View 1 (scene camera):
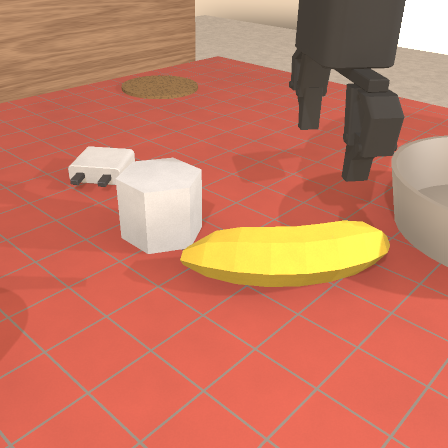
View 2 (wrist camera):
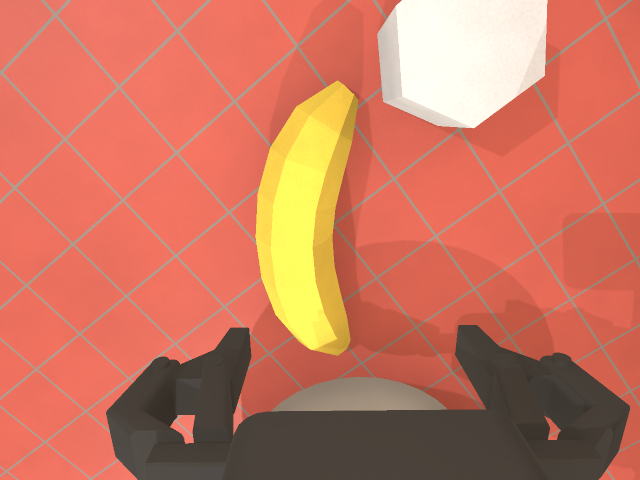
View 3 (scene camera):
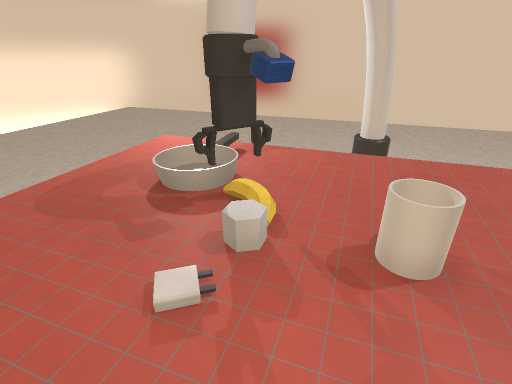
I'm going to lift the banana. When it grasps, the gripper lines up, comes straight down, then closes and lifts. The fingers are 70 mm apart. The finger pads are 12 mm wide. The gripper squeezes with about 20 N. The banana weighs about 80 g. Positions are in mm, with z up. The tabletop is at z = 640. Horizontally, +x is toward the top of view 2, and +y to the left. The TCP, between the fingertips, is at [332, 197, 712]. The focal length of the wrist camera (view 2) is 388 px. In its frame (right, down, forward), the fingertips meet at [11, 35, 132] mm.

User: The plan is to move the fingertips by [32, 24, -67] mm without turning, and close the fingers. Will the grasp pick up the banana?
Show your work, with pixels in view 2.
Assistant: Open fingertips: [221, 208] and [367, 206]
Their height above the table: 5 mm
Way in: clear.
The fingers overlap it by 25 mm from their tips.
Width at the pads: 36 mm
Once gripped, the pads press on it about 10° from head-on.
Weight: about 80 g
Center of mass: [305, 236], 14 mm horizontally from the middle of where it's gripped
The pads can hold that.
Answer: Yes.

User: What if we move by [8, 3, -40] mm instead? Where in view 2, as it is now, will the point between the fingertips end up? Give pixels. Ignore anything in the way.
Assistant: [338, 275]

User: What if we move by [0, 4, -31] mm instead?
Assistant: [338, 300]
